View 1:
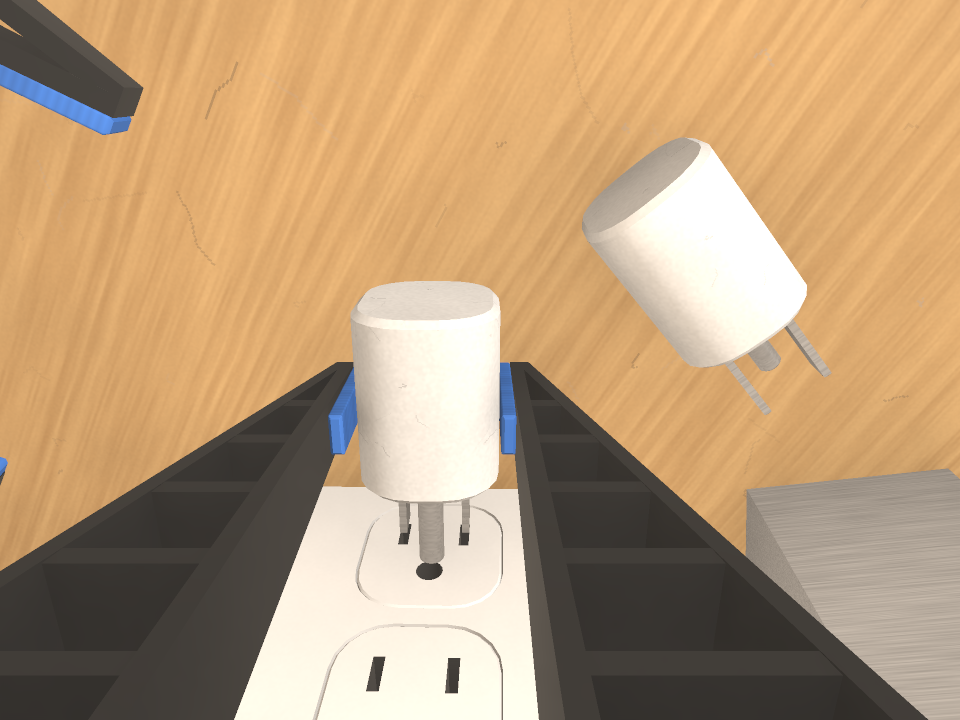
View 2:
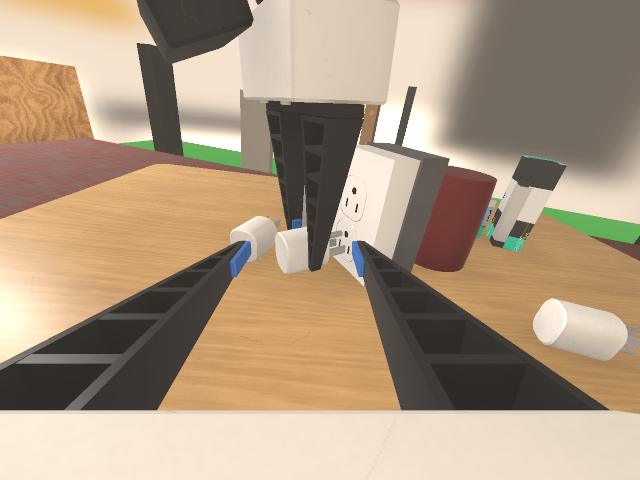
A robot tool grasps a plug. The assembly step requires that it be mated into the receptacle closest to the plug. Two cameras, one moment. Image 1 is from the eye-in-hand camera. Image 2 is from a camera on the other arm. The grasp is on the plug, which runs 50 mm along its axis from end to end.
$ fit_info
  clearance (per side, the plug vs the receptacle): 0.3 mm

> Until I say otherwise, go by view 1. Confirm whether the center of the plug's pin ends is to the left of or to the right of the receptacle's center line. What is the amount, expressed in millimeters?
Right, 0.5 mm
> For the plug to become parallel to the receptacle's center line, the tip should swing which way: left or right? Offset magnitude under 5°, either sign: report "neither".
neither
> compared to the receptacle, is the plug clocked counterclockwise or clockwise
counterclockwise
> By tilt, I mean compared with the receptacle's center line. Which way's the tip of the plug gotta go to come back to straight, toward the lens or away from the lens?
Away
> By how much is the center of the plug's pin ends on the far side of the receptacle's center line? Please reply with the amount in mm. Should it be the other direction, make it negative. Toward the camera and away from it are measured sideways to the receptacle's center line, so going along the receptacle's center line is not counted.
-1.3
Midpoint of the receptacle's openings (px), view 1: (432, 550)
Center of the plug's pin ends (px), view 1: (434, 539)
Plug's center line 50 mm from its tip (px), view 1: (427, 299)
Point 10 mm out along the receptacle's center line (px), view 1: (430, 510)
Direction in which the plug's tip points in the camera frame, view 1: [0.00, 0.94, 0.34]
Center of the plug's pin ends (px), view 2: (340, 239)
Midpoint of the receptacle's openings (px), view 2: (345, 240)
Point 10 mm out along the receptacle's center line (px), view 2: (334, 242)
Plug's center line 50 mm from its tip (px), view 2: (281, 253)
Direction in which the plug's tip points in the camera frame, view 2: [0.88, -0.20, 0.43]
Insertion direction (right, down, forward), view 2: [0.87, -0.13, 0.47]
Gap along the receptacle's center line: 3.8 mm
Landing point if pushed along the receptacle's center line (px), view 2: (344, 239)
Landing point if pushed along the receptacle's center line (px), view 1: (434, 554)
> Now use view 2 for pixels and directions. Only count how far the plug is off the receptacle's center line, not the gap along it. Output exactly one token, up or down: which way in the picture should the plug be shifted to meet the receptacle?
down
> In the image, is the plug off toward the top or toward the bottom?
Top
